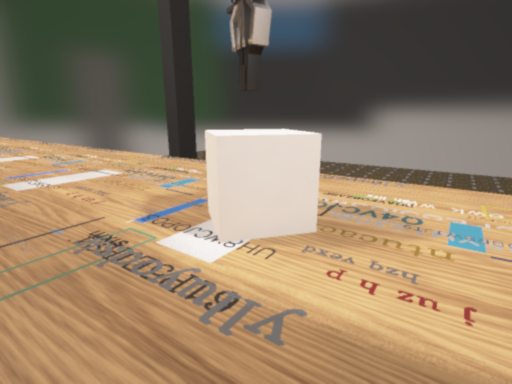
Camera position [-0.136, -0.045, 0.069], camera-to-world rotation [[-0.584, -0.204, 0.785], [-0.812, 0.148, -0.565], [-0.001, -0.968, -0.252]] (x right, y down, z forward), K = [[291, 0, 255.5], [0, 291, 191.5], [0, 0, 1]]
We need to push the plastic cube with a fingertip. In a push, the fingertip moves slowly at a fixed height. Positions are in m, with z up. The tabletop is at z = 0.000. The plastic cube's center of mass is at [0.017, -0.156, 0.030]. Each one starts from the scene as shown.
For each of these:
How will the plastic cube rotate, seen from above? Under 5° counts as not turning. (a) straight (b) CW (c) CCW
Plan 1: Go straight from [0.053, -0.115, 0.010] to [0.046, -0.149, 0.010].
b
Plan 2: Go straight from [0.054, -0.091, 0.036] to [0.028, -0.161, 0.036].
b
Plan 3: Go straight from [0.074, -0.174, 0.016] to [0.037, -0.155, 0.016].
c
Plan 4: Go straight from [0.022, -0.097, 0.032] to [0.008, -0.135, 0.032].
c
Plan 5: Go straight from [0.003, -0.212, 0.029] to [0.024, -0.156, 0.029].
c
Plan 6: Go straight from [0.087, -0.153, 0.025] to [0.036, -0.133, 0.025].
c
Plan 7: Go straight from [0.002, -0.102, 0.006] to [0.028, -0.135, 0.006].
b
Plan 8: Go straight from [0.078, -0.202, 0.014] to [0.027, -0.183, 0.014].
b
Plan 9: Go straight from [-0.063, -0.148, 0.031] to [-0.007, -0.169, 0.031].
c
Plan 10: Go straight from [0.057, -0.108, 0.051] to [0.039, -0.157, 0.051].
b
